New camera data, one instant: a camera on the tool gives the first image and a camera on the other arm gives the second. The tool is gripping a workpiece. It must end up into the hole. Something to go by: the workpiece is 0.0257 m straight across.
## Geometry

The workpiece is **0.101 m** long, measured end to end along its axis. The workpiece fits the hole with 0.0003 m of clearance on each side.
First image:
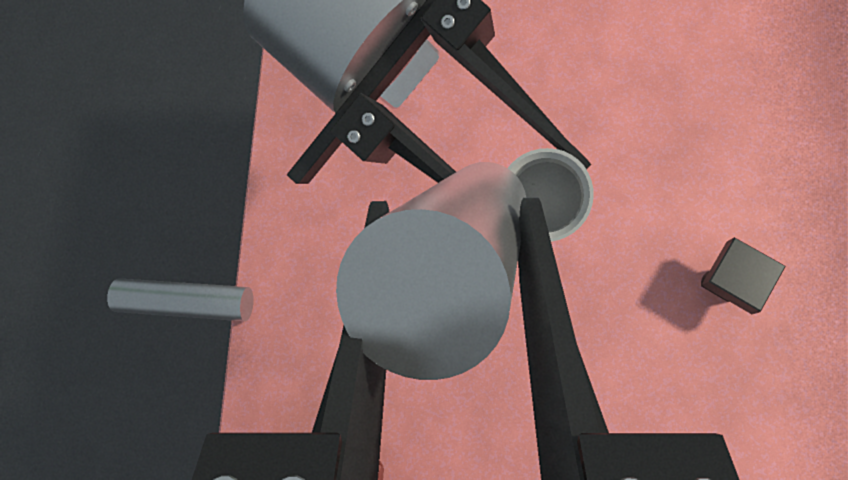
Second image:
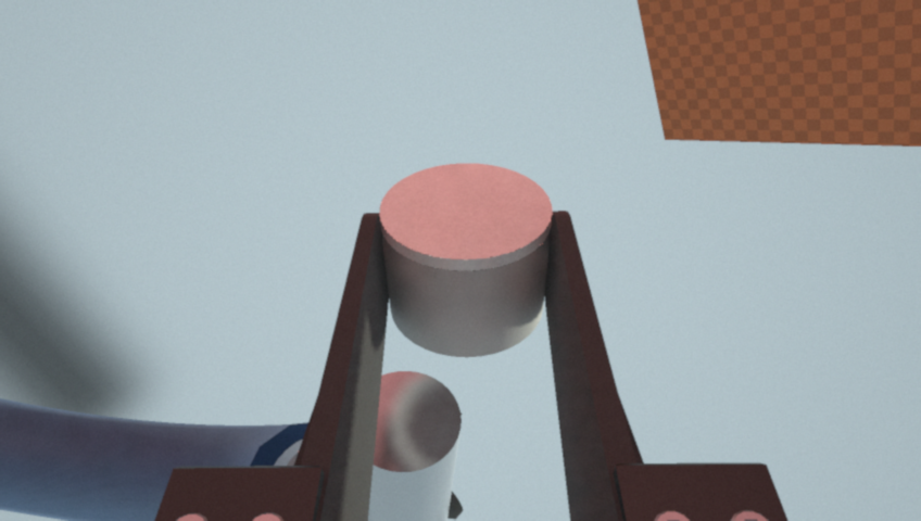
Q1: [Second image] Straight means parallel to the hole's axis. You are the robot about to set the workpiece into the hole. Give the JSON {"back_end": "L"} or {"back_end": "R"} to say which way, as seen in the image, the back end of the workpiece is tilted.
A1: {"back_end": "L"}

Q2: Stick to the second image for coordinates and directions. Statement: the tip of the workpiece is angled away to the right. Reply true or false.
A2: true

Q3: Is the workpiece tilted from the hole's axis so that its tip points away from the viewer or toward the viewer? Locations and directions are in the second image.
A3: Toward

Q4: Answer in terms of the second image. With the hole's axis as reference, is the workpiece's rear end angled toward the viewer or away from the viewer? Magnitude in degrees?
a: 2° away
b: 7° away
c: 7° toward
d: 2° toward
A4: b

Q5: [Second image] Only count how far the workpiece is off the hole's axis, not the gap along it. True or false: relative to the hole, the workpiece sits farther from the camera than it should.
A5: False

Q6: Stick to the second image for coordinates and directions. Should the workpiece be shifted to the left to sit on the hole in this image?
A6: No

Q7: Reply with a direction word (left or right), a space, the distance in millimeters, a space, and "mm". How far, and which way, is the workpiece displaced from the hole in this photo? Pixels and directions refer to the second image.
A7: left 15.1 mm
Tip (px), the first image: x=484, y=203
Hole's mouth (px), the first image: x=545, y=195
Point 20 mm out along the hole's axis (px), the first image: x=543, y=193
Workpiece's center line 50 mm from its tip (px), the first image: x=464, y=232
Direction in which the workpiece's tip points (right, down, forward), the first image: [0.19, -0.21, 0.96]
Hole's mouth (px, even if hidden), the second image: x=466, y=300
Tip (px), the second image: x=404, y=418
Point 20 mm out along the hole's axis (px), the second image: x=467, y=364
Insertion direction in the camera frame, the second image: [-0.02, -0.77, -0.63]
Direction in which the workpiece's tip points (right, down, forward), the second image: [0.07, -0.69, -0.72]
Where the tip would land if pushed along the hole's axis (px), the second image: x=395, y=339
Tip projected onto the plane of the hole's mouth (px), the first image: x=493, y=204

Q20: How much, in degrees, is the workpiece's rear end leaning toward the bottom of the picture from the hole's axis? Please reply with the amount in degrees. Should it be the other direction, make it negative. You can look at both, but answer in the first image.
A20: 8

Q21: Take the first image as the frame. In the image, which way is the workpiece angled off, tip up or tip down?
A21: Tip up
